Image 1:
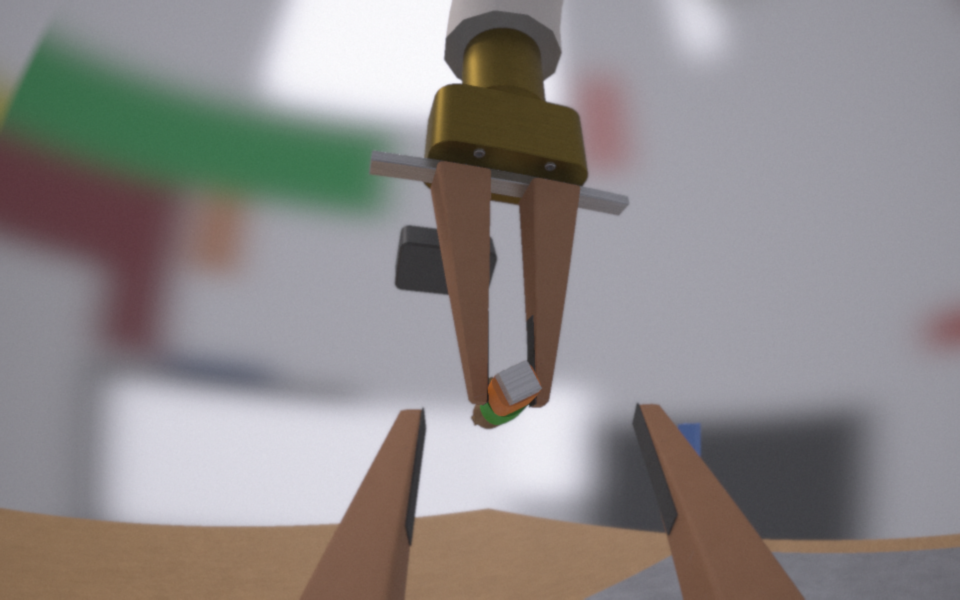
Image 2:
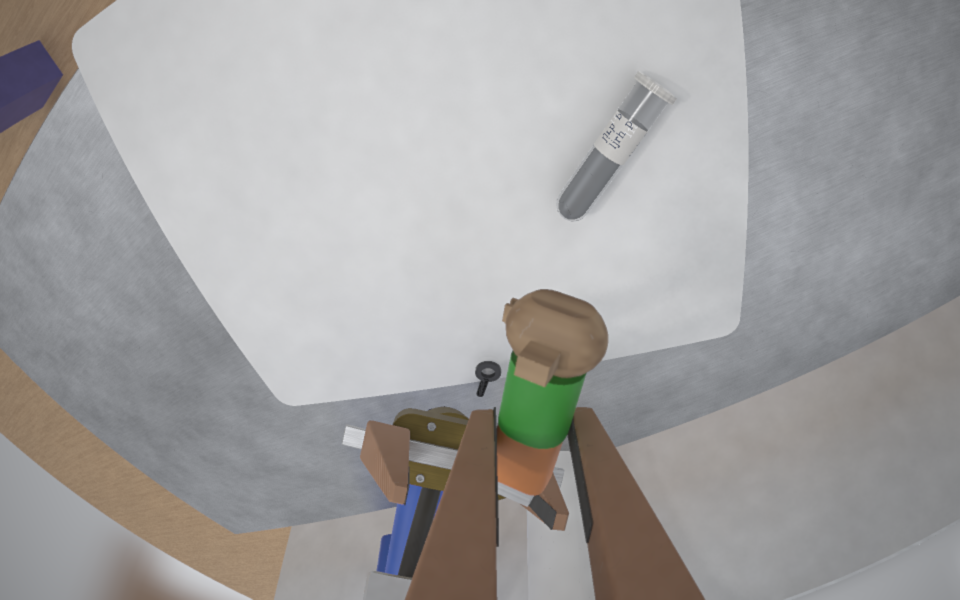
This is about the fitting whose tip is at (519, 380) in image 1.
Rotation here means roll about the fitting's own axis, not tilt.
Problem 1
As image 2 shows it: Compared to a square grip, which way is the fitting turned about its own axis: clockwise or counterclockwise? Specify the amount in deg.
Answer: Clockwise, 27 degrees

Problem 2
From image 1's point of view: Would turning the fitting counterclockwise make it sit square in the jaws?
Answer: No

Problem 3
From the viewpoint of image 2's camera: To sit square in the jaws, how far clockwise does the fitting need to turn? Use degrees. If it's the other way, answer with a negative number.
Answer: -27
